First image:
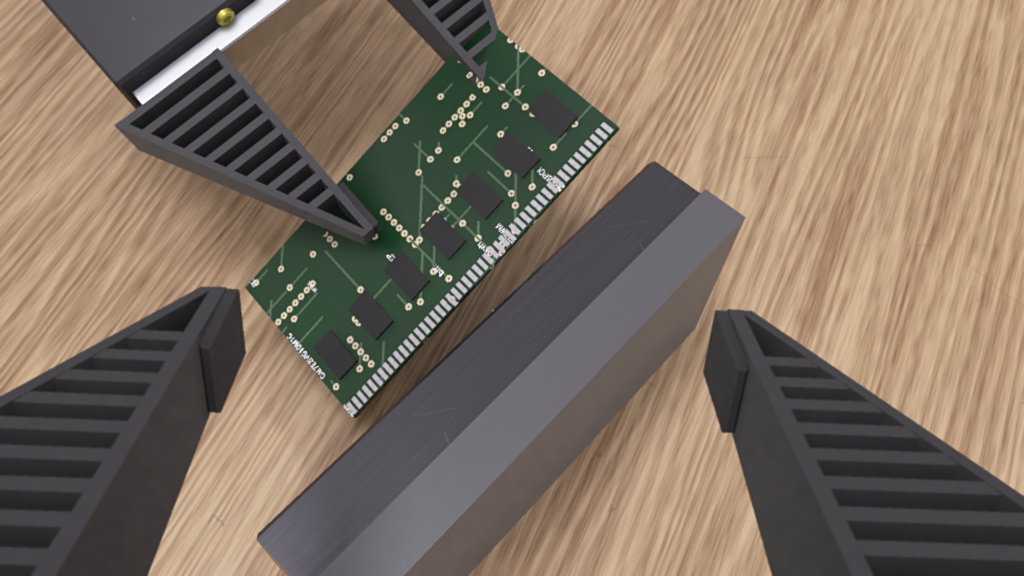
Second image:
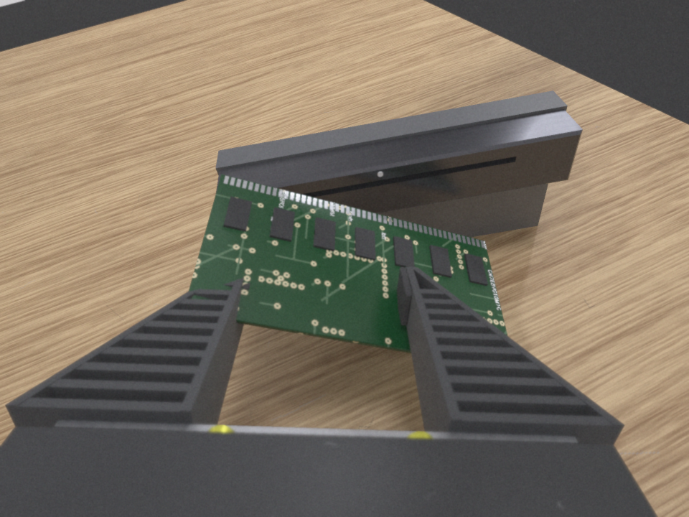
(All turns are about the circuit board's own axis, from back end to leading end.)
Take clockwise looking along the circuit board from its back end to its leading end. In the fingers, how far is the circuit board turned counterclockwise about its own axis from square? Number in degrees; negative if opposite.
-16

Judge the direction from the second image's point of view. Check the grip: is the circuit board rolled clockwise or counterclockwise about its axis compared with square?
Clockwise
